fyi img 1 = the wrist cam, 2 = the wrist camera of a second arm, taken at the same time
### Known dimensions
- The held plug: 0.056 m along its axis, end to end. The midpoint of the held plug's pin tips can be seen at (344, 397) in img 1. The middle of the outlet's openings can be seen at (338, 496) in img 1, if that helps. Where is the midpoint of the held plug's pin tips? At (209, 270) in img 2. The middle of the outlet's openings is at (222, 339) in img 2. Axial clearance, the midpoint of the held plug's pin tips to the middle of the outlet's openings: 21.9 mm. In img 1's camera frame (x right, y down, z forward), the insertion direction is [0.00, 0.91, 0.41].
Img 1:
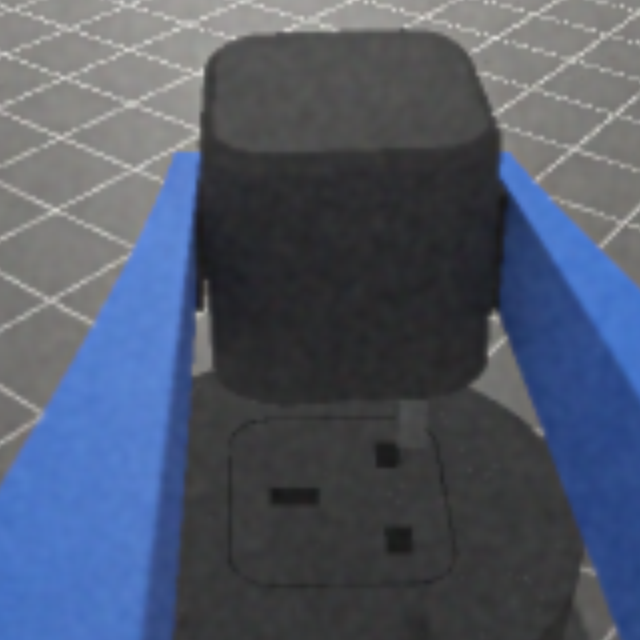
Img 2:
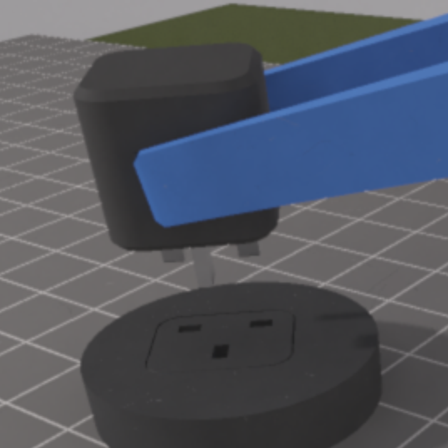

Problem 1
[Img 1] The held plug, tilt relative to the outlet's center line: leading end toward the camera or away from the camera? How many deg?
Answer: Toward, 0.3°
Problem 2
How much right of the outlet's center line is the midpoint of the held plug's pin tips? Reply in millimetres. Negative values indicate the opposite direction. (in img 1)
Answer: 0
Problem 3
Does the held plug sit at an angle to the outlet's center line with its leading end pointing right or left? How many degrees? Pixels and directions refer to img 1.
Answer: Right, 2.5°
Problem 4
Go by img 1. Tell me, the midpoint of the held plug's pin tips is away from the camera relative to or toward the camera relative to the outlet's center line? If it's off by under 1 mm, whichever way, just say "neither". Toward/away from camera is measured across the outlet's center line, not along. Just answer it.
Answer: neither
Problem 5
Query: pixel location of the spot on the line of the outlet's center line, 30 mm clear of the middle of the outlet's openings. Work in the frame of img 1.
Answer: (347, 358)
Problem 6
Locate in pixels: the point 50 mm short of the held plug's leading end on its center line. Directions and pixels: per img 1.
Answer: (344, 119)
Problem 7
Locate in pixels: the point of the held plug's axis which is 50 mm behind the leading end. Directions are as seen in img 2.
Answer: (173, 88)
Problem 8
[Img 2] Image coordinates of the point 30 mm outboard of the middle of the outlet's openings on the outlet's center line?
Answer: (205, 243)
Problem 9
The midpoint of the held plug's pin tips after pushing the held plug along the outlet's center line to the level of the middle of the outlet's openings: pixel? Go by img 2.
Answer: (222, 340)
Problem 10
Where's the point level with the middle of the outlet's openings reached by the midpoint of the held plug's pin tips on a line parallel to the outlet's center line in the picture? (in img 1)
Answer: (338, 495)
